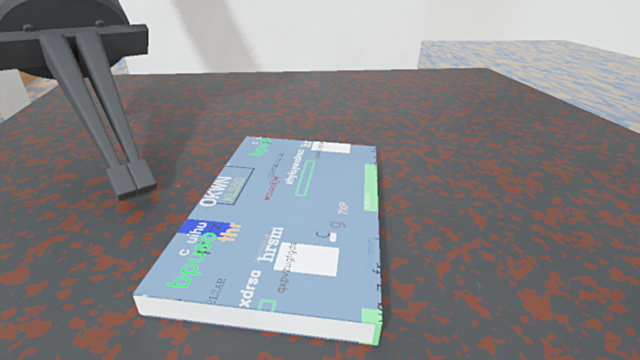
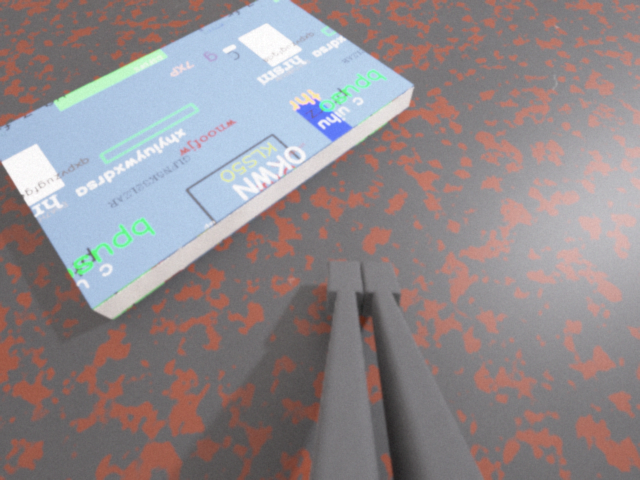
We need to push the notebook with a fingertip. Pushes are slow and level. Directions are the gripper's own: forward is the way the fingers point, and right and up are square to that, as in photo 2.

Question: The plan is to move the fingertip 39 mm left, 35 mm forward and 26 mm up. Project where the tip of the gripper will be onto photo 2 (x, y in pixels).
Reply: (249, 157)

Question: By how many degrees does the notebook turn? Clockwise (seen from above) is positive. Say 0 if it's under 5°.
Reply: 0
